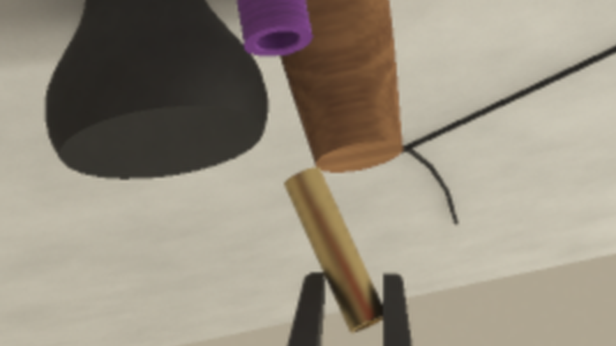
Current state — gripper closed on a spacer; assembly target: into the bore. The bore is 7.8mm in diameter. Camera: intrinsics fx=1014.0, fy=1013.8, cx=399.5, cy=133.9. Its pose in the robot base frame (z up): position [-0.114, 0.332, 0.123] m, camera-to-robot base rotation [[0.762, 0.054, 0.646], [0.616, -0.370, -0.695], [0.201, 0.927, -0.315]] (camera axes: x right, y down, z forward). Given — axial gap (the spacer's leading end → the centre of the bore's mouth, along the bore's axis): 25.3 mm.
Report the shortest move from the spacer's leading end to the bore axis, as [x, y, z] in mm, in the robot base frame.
[-0.7, 1.1, 0.0]

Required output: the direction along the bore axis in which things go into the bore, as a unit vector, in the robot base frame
[0.00, 0.00, -1.00]

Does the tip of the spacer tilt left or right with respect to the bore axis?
left

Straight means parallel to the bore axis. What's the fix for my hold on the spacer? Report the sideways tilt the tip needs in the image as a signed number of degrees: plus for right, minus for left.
13°

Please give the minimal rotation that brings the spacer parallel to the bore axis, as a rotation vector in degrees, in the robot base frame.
[8, -11, 0]

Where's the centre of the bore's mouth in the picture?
x=278, y=41

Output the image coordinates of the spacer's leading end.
x=302, y=176

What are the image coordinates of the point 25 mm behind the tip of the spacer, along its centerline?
x=362, y=309

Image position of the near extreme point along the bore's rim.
x=276, y=32

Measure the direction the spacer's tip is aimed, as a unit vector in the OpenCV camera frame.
[-0.42, -0.86, 0.28]

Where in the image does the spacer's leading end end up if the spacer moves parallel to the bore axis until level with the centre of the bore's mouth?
x=278, y=44

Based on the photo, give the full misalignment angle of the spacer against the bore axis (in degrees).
13°

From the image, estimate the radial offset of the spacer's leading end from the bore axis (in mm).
1.3 mm
